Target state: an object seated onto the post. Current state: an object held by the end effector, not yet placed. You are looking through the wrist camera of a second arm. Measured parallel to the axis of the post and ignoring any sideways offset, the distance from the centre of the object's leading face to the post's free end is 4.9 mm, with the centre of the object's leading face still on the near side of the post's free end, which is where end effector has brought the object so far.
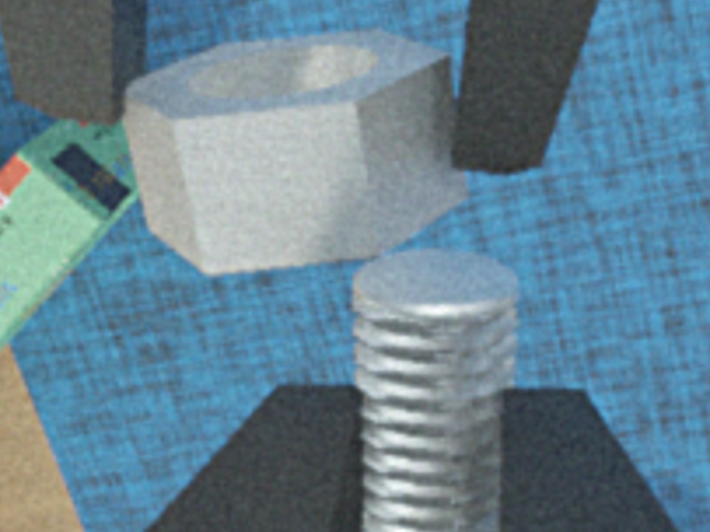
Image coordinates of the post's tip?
(435, 276)
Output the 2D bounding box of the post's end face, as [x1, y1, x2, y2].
[357, 249, 512, 307]
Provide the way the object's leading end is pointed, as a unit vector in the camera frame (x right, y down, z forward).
[0.09, 0.89, 0.45]
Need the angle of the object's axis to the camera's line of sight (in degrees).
71°
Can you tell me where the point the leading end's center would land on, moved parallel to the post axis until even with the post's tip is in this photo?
(311, 265)
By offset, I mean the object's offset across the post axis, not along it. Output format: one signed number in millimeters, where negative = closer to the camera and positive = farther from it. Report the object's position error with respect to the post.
3
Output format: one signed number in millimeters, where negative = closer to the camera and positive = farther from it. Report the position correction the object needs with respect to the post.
-3
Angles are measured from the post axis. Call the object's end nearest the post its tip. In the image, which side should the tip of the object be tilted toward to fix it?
Left
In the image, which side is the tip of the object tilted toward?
Right
